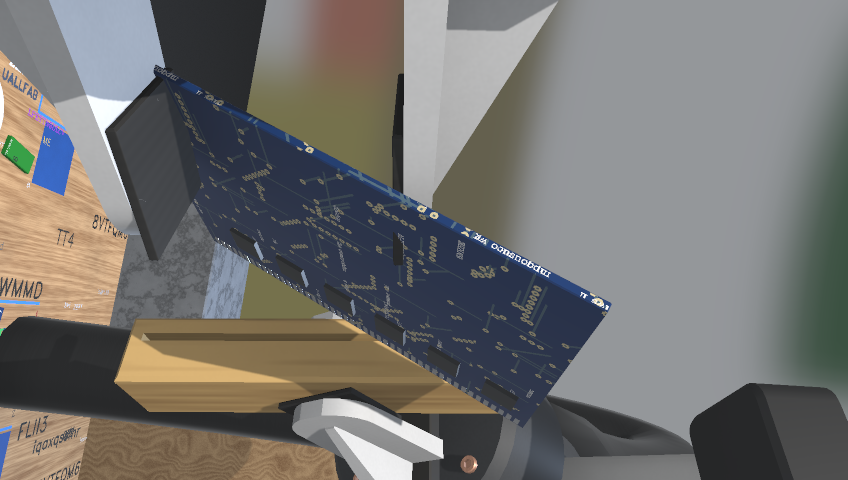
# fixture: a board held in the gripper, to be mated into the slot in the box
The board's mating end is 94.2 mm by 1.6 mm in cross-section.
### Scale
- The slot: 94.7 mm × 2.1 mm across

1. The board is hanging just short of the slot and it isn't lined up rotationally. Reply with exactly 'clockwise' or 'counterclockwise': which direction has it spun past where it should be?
clockwise

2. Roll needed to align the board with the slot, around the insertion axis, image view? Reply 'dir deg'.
ccw 31

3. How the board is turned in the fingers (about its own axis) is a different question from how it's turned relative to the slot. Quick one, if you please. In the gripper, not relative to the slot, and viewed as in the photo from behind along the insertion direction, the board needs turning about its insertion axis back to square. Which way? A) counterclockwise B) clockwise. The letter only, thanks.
A

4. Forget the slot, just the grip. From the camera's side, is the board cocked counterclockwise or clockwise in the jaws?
clockwise

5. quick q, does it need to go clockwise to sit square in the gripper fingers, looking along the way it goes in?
no

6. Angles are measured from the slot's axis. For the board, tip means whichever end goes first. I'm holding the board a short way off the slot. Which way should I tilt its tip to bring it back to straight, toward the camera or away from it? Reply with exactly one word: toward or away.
toward

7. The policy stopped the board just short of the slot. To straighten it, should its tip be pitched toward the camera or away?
Its tip should be pitched toward the camera.

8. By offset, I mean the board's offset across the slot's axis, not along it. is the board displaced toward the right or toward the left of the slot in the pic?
toward the right

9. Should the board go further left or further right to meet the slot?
left

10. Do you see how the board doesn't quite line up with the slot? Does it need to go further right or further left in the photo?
It needs to go further left.
